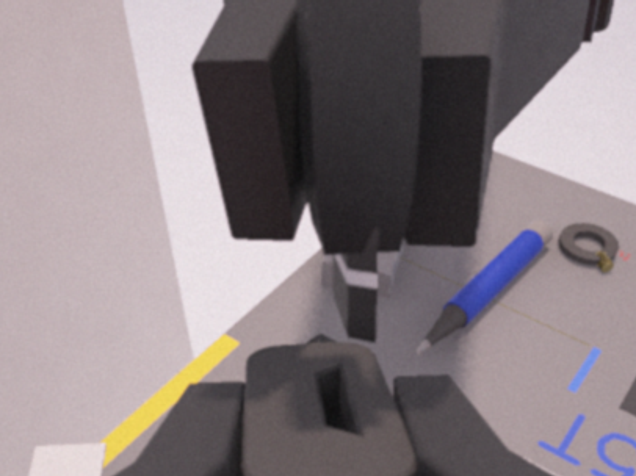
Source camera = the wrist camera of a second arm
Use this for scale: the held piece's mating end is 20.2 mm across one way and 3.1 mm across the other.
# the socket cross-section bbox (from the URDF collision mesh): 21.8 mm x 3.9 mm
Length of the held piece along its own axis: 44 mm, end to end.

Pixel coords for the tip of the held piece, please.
[351, 316]
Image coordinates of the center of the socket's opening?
[334, 396]
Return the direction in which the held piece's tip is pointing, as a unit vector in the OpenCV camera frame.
[0.02, 0.91, 0.42]
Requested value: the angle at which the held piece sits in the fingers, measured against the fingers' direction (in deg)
67.2
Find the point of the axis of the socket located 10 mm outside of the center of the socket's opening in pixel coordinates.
[333, 330]
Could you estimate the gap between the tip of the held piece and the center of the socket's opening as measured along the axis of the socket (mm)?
13
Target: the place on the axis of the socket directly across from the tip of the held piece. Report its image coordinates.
[333, 312]
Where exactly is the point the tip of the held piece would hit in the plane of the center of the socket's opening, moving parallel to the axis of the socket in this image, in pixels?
[351, 402]
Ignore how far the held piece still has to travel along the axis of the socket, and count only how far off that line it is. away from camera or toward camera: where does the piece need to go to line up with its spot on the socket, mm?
away from camera, 2 mm
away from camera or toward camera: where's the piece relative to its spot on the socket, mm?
toward camera, 2 mm
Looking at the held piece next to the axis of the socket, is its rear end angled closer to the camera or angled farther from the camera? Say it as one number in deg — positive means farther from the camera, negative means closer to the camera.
0.0
